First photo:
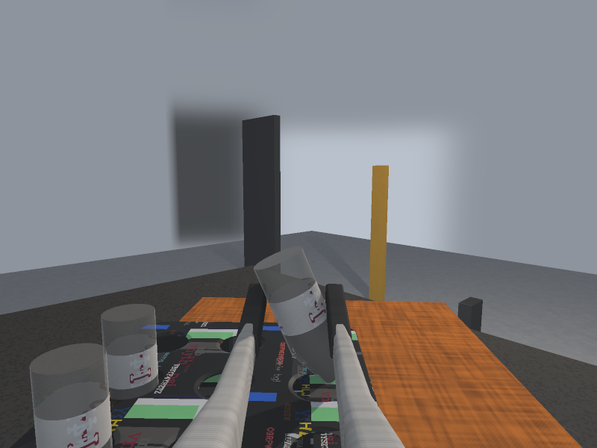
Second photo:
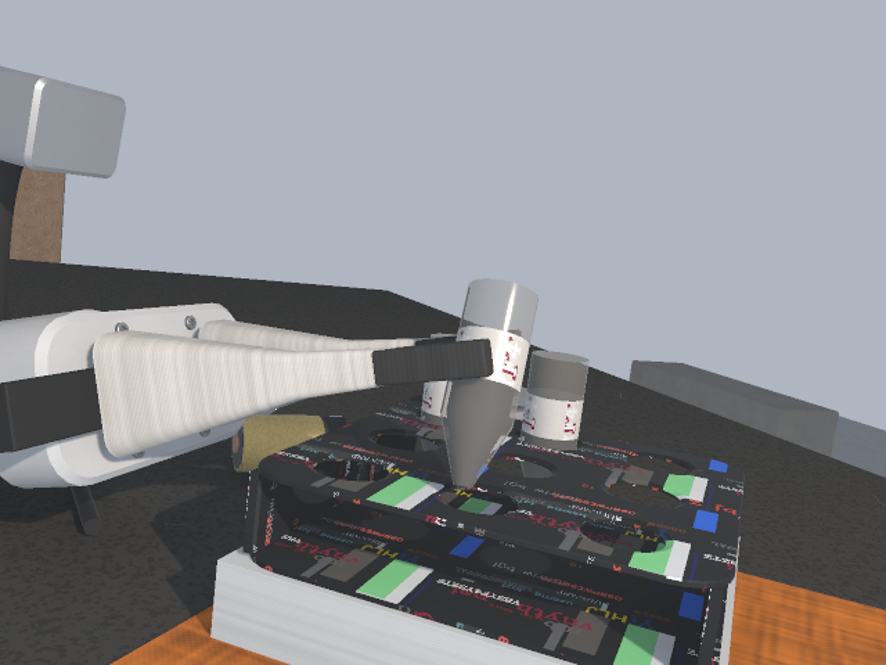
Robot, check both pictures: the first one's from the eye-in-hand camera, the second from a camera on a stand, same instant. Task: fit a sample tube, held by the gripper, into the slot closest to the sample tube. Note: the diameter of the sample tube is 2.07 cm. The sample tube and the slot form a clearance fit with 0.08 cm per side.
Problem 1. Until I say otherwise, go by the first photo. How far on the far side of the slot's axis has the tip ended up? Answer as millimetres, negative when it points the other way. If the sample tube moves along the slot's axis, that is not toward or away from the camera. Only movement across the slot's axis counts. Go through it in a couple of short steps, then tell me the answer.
The first photo: tip at (331, 381), slot at (318, 384)
The second photo: tip at (462, 486), slot at (479, 497)
Let g be the gap along the axis, d the offset away from the first photo's camera, and s the offset to the right in the first photo
s ≈ 5.2 mm
In the first photo it looks 1.5 mm out along the axis: 0.86 g + 0.5 d - 0.01 s = 1.5
In the second photo it looks -5.0 mm across the axis (right is positive): 0.94 d - 0.33 s = -5.0
Solving: g = 3.8 mm, d = -3.5 mm
Answer: -3.5
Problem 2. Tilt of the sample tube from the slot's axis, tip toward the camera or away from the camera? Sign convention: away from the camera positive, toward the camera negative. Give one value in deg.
+3
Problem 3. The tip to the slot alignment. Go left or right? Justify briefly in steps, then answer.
Tip at (331, 381), slot at (318, 384)
Gap along the axis ≈ 3.8 mm
Pushed straight in, it lands at (331, 389)
Its miss has a component of 12.4 px right
Scale that way ≈ 2.38 px/mm
Offset = 12.4 / 2.38 = 5.2 mm
Answer: Left
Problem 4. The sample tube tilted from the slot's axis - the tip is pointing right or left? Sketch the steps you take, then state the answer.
Tip at (331, 381)
50 mm back along its center line: (284, 273)
If it were straight, that would be at (332, 263)
The difference has a component of 48.0 px left
At about 2.52 px/mm, that's 48.0 / 2.52 = 19.0 mm
Its tail end leans asin(19.0 / 50) = 22° that way, so its tip points right
Answer: Right
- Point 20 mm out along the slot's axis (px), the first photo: (319, 339)
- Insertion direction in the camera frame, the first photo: [0.00, 0.99, 0.13]
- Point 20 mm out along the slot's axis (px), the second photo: (488, 427)
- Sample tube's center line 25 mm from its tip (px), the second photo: (481, 397)
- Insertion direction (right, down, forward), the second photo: [-0.12, 0.98, 0.13]
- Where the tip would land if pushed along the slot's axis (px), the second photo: (460, 499)
